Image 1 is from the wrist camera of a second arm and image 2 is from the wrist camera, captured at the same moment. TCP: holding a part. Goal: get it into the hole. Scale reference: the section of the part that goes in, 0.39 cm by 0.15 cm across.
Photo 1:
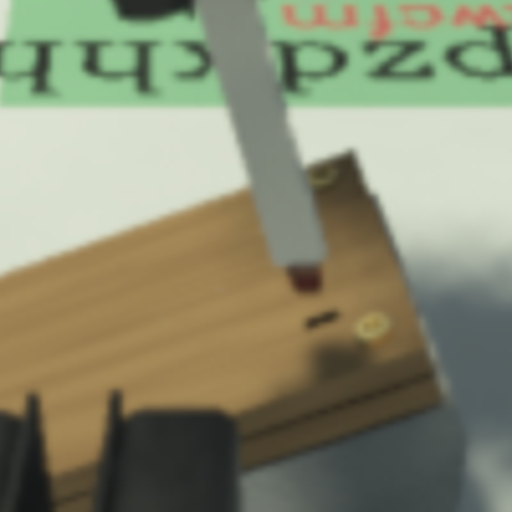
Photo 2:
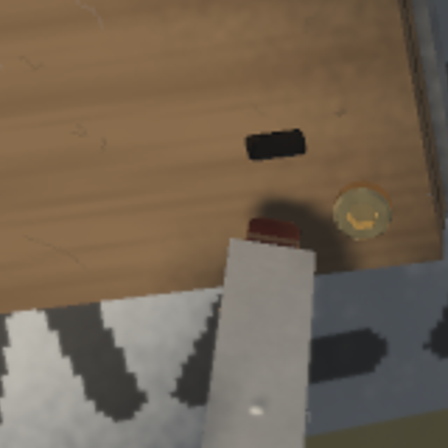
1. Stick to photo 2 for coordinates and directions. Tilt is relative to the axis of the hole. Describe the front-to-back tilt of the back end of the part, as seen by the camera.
Leaning toward the camera
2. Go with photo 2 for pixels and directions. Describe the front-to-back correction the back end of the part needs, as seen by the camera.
Leaning away from the camera
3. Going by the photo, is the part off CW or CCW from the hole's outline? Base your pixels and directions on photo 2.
It's off 20° CW.
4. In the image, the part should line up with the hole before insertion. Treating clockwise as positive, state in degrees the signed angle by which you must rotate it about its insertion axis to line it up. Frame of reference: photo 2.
-20°
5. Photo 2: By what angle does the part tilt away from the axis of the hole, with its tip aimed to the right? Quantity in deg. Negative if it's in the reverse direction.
-2
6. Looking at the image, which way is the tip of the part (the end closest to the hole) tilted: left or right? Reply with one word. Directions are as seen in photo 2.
left
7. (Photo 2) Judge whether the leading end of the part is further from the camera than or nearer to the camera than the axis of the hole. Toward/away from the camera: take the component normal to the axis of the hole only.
further
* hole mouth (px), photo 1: [321, 319]
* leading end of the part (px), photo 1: [309, 291]
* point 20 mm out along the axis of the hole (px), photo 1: [276, 193]
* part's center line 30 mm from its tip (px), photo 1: [248, 78]
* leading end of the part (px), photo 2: [274, 225]
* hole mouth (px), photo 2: [275, 145]
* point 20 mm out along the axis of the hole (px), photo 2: [248, 278]
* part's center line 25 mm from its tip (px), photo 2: [256, 403]
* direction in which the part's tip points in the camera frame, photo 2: [-0.02, -0.62, 0.79]
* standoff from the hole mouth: 7 mm
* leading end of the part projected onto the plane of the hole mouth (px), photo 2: [282, 180]
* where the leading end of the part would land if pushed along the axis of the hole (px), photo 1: [325, 334]
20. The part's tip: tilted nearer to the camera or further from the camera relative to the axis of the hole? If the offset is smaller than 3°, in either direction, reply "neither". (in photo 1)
neither
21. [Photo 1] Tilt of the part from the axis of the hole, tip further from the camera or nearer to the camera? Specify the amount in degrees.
nearer, 1°
